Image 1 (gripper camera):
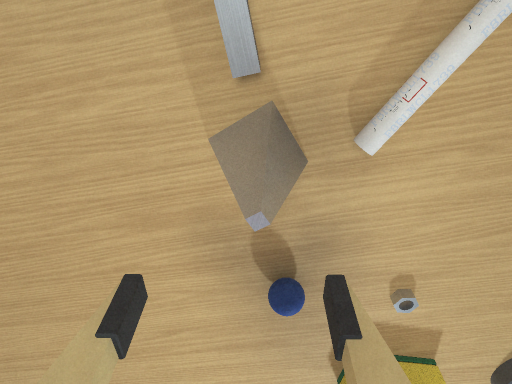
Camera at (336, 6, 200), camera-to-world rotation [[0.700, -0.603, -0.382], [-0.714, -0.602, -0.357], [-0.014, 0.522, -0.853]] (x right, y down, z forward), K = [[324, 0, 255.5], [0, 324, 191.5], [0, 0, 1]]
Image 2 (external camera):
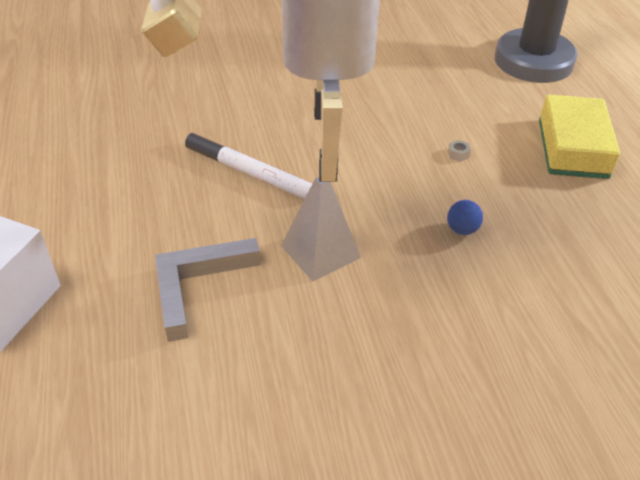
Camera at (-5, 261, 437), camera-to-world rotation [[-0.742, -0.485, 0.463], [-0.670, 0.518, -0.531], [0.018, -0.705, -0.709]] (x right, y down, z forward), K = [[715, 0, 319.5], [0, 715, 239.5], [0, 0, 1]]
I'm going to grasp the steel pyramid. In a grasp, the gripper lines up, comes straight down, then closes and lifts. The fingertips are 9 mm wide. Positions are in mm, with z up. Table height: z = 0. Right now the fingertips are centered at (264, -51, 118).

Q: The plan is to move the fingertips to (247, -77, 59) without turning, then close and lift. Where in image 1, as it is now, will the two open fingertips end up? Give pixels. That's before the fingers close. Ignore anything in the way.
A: (197, 244) and (311, 244)

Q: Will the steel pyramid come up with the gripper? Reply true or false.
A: false
